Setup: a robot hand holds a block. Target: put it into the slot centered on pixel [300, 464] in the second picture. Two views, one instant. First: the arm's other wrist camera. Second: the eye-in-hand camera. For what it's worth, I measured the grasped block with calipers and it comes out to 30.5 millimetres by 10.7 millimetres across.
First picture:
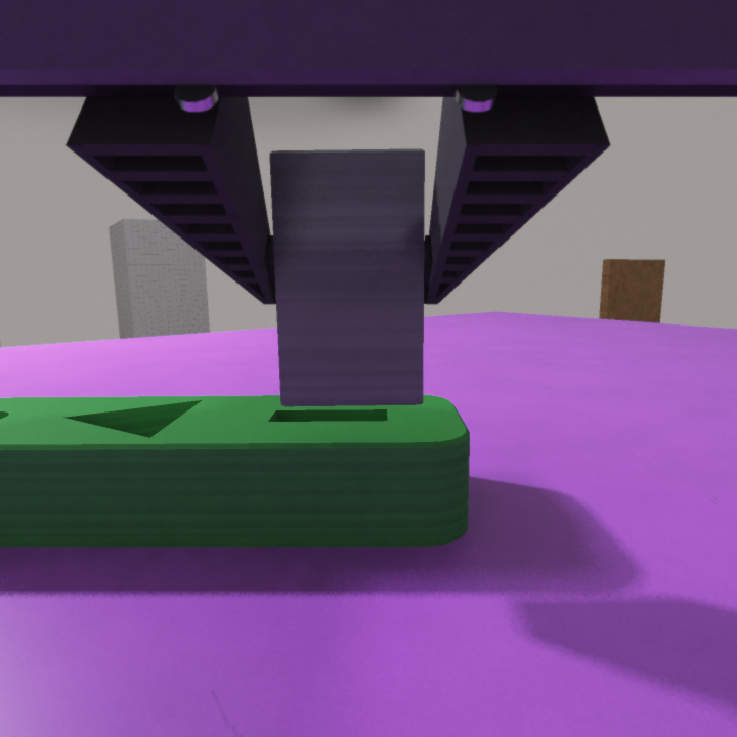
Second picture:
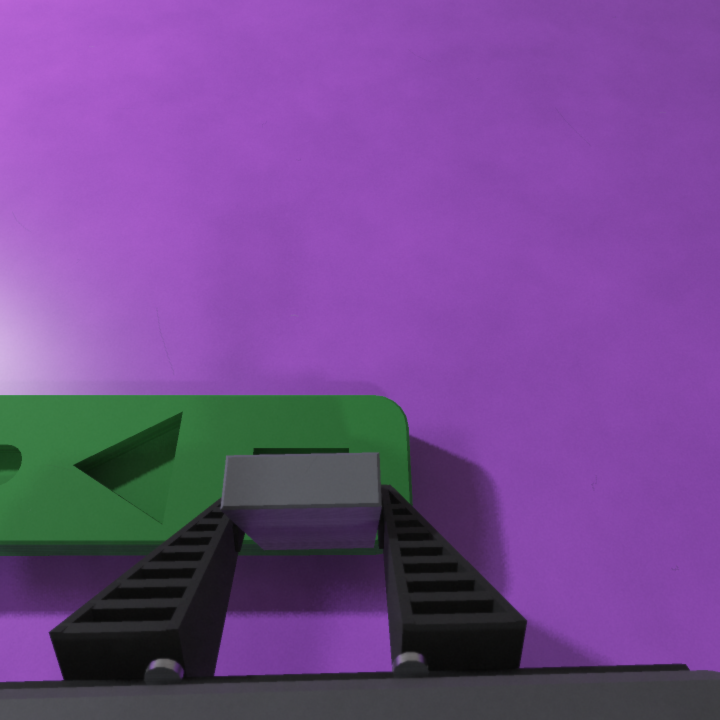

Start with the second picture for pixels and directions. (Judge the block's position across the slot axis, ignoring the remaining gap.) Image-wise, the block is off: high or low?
Low
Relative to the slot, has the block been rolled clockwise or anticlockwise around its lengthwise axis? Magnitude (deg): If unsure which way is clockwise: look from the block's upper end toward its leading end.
1.1° anticlockwise
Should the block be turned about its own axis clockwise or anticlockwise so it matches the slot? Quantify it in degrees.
1.1° clockwise
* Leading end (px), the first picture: (352, 400)
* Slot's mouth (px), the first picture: (329, 415)
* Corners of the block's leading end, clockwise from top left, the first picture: (290, 396), (416, 394), (420, 405), (284, 406)
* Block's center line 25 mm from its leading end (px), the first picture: (350, 288)
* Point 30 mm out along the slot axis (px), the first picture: (326, 303)
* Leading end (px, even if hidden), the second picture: (319, 529)
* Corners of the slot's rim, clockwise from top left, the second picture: (253, 448), (349, 447), (348, 482), (250, 482)
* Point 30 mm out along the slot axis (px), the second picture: (289, 431)
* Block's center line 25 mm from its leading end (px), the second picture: (312, 510)
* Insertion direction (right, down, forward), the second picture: [-0.01, 0.48, 0.88]
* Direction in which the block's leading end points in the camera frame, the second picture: [-0.01, 0.48, 0.88]
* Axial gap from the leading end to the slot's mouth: 9.5 mm
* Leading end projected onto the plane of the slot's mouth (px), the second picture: (321, 535)
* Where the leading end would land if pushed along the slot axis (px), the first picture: (353, 440)
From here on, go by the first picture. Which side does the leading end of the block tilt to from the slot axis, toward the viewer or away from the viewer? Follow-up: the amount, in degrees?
0.0°
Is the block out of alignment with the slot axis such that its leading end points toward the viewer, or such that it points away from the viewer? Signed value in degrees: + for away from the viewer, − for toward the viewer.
0.0
